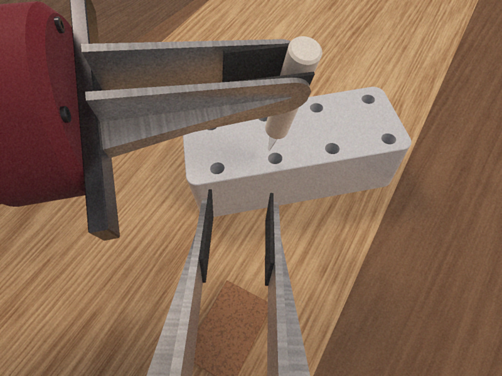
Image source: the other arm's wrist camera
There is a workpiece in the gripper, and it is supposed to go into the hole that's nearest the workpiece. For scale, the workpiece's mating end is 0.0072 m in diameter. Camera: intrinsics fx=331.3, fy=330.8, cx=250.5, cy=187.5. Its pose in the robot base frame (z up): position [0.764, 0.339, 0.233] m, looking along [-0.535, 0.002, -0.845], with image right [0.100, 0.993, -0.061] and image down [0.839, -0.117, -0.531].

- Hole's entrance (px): (275, 158)
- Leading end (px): (269, 149)
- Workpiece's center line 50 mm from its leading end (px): (285, 105)
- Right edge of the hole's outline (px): (282, 158)
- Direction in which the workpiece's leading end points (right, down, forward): [-0.10, 0.31, 0.94]
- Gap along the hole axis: 10.1 mm
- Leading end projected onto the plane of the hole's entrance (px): (269, 159)

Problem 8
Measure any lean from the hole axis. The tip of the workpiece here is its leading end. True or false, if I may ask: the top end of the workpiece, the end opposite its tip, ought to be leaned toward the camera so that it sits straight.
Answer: False

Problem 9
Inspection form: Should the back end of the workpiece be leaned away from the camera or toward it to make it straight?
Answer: The back end should be leaned 13.6° away from the camera.

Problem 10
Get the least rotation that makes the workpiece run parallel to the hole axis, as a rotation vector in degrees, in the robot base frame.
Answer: [8, -15, 0]

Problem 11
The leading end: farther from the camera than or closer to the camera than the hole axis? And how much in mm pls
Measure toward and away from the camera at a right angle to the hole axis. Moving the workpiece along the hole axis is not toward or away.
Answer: Closer, 0.9 mm

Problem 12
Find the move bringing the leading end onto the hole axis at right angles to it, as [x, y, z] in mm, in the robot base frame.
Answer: [-0.4, 3.9, 0.0]
